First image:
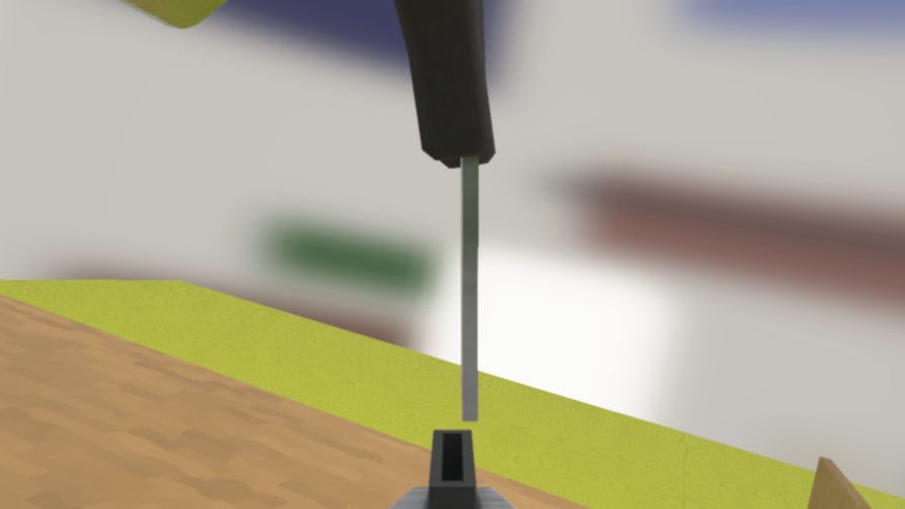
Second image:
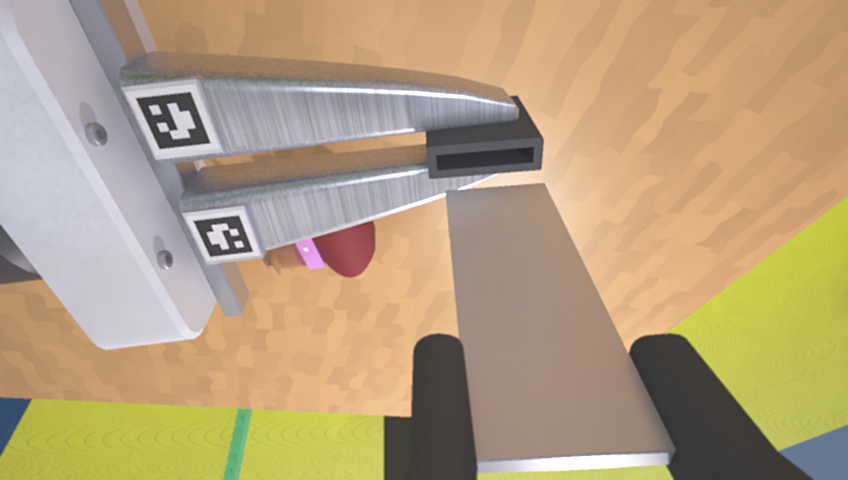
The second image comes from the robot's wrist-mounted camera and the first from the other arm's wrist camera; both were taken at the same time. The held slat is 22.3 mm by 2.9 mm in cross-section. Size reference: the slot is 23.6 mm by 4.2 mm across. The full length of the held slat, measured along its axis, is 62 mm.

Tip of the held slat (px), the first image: (468,402)
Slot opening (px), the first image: (452,454)
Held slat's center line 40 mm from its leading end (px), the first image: (468,203)
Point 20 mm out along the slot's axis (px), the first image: (452,357)
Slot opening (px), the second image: (484,158)
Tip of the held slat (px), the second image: (494,191)
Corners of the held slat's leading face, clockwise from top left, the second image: (445,189), (544,182), (543,193), (445,200)
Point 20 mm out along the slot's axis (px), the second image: (497,200)
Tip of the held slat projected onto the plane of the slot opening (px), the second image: (488,170)
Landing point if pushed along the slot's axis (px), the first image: (468,453)
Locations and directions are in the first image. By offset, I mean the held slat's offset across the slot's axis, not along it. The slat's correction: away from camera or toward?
Toward the camera.
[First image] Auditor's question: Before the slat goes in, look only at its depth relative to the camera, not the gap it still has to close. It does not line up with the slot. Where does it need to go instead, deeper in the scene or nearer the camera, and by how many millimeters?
Nearer the camera, 0.8 mm
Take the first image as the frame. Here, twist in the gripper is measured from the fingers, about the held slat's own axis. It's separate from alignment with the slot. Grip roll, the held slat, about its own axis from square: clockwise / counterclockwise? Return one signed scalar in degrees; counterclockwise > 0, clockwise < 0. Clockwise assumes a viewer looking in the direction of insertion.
5
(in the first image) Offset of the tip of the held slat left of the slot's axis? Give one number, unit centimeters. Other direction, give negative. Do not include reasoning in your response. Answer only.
-0.32
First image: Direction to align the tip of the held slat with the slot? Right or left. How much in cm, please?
Left, 0.32 cm
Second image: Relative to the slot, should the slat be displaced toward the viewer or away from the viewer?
Toward the viewer
